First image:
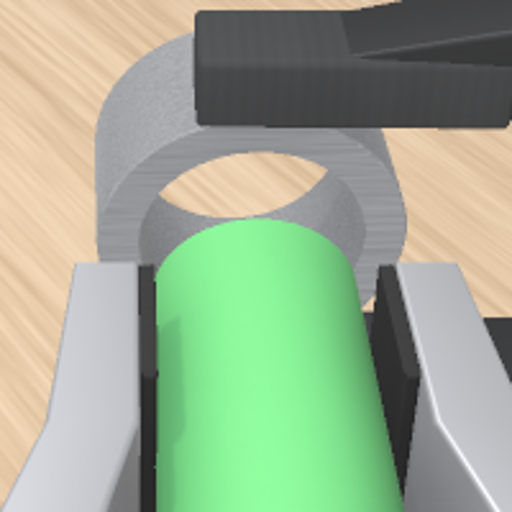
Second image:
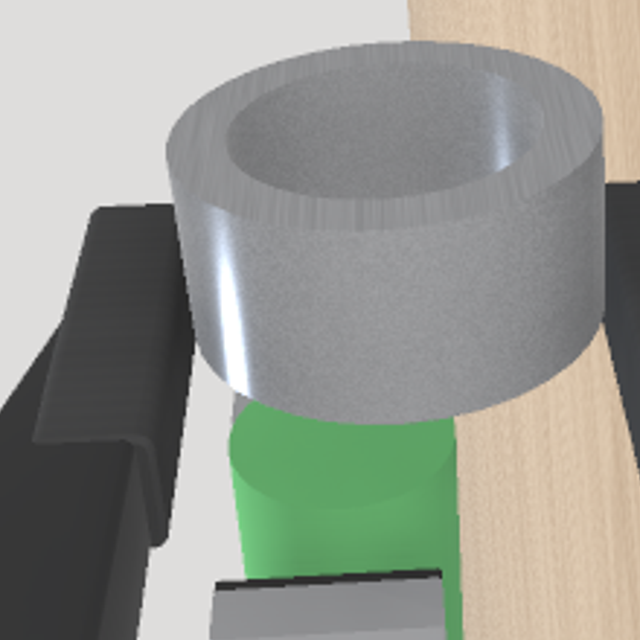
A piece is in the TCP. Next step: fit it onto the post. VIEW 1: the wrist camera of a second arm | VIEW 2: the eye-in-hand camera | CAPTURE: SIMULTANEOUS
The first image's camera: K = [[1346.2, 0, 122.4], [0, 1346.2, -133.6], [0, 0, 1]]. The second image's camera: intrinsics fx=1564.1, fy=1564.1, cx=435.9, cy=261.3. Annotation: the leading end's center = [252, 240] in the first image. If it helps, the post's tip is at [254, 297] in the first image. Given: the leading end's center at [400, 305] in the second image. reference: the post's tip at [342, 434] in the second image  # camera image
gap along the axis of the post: 15.9 mm
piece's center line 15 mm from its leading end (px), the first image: [239, 158]
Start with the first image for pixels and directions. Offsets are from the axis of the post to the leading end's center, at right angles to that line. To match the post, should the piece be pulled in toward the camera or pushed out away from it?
Pulled in
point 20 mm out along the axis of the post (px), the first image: [240, 176]
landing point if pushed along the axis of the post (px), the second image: [407, 439]
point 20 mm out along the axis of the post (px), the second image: [327, 263]
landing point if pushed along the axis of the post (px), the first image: [264, 340]
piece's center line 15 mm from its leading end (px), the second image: [387, 161]
